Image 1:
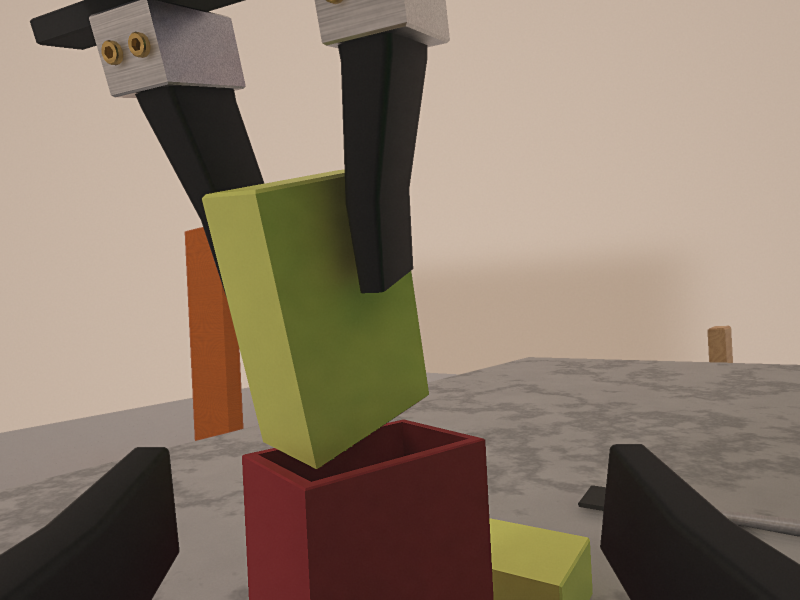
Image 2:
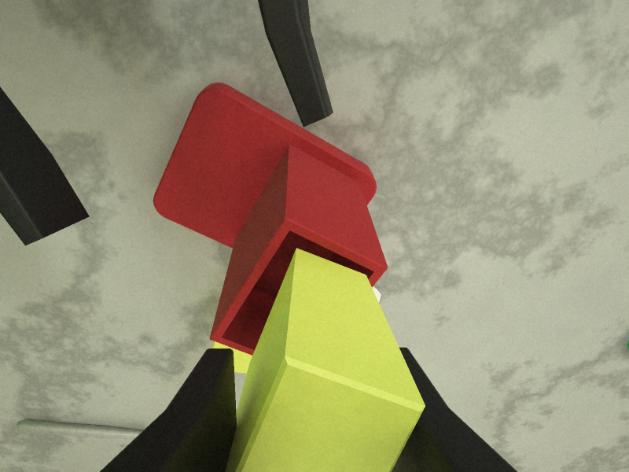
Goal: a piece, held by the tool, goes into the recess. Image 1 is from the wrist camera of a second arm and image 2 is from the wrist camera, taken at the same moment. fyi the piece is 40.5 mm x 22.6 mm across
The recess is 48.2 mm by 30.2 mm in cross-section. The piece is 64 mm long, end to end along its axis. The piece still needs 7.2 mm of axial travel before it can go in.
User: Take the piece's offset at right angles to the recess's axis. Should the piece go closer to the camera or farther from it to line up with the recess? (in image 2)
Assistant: Farther

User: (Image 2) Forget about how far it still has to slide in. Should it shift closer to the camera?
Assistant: No

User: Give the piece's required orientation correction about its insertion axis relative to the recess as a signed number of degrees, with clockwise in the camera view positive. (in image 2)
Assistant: 8°

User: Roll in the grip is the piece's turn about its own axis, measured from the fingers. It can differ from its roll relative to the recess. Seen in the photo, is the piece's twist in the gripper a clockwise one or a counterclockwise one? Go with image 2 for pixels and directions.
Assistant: It's a clockwise twist.

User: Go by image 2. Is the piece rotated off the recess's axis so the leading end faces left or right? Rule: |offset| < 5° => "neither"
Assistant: neither

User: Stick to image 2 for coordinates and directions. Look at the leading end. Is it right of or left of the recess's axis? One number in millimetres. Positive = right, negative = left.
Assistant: 3.7

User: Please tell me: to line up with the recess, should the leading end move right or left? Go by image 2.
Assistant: left

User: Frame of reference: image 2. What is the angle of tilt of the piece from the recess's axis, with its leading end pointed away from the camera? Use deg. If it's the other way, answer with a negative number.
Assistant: 18
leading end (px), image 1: (350, 419)
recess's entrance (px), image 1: (365, 446)
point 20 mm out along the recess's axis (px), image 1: (361, 372)
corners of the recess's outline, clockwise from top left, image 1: (257, 454), (402, 422), (468, 438), (311, 481)
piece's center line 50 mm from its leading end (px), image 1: (314, 238)
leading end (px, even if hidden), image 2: (306, 319)
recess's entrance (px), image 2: (294, 306)
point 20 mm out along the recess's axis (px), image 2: (294, 352)
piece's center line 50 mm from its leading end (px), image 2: (305, 429)
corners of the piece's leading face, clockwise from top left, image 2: (297, 250), (362, 275), (314, 382), (252, 360)
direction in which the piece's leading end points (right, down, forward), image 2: [-0.02, -0.22, 0.98]
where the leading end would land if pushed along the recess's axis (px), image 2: (306, 303)
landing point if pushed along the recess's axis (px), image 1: (351, 446)

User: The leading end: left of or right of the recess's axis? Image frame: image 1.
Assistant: left

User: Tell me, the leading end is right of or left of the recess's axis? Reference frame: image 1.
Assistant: left

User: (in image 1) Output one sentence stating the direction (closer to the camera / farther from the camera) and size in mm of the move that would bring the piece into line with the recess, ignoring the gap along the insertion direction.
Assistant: Move it 1.0 mm closer to the camera.
